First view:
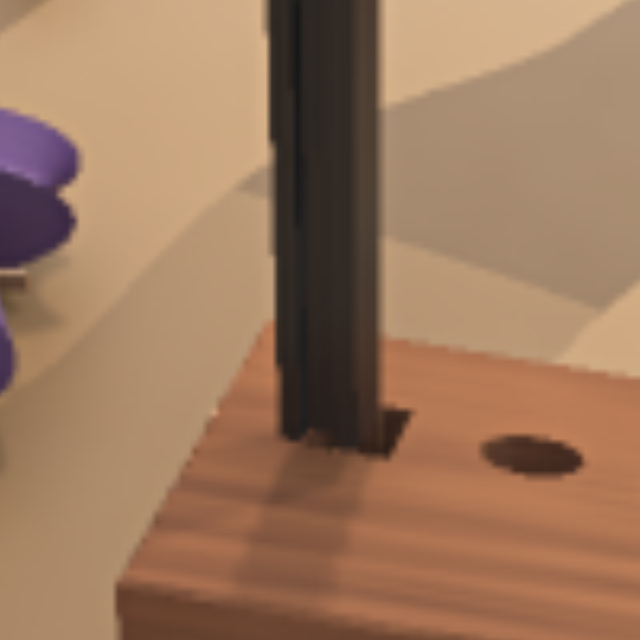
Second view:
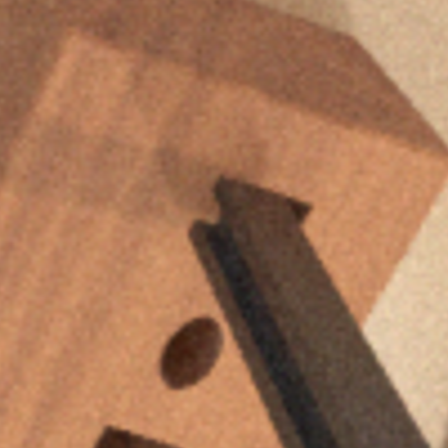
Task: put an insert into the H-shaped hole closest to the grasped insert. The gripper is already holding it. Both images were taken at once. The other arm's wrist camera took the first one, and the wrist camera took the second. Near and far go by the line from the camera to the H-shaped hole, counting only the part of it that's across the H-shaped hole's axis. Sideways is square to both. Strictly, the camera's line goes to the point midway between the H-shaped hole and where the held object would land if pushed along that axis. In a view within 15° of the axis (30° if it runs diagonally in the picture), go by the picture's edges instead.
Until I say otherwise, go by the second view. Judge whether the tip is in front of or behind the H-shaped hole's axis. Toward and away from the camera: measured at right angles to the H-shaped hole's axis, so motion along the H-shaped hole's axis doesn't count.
In front
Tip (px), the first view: [330, 424]
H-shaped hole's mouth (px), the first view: [357, 427]
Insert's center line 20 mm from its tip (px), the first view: [327, 237]
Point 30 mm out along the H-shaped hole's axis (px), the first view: [355, 145]
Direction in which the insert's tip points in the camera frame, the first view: [-0.09, 0.78, 0.62]
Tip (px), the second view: [235, 215]
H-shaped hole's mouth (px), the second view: [259, 226]
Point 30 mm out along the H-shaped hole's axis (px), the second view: [339, 375]
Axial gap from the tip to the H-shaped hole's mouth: 2.9 mm
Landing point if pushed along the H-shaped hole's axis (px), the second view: [229, 203]
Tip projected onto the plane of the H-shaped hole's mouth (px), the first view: [331, 450]
